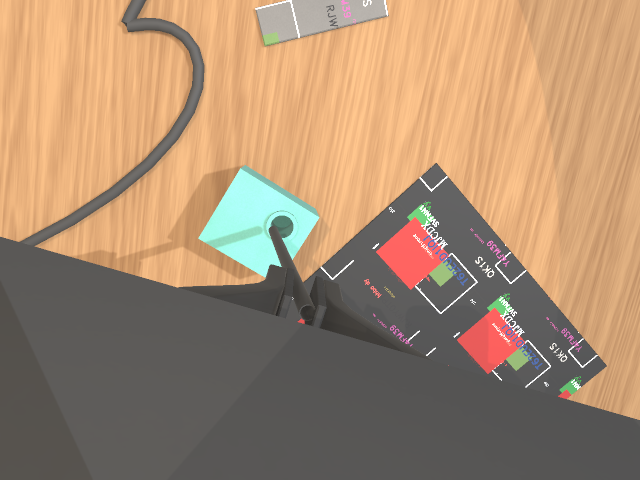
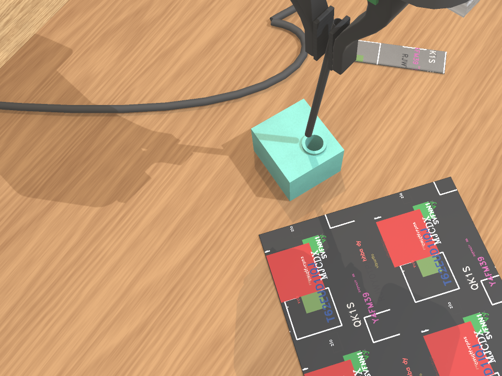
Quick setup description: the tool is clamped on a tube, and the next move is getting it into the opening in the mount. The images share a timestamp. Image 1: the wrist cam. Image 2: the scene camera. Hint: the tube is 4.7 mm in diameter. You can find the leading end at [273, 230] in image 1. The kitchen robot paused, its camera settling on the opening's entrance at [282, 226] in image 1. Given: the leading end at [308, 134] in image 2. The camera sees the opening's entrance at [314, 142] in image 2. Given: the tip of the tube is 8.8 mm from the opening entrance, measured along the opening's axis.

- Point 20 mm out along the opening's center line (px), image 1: [281, 234]
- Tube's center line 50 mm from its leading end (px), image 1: [283, 254]
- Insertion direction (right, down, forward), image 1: [-0.06, -0.21, 0.98]
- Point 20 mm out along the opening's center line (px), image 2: [315, 127]
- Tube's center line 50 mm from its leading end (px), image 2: [318, 95]
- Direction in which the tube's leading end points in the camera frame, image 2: [-0.02, 0.36, 0.93]
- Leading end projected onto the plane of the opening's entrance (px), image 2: [308, 140]
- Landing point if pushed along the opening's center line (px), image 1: [273, 227]
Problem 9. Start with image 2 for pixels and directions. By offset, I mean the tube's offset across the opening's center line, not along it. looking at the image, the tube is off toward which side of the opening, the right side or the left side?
the left side
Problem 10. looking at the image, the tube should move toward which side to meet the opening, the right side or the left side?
the right side
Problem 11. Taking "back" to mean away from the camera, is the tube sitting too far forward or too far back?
too far back
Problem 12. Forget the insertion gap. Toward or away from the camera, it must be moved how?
Toward the camera
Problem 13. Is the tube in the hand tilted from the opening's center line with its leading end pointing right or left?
Left
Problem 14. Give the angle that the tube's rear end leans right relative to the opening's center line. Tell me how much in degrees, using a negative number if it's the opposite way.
5.4
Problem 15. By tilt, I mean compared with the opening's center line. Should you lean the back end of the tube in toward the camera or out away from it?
away
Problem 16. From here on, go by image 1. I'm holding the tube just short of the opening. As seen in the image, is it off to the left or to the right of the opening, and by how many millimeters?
To the left, 4.5 mm
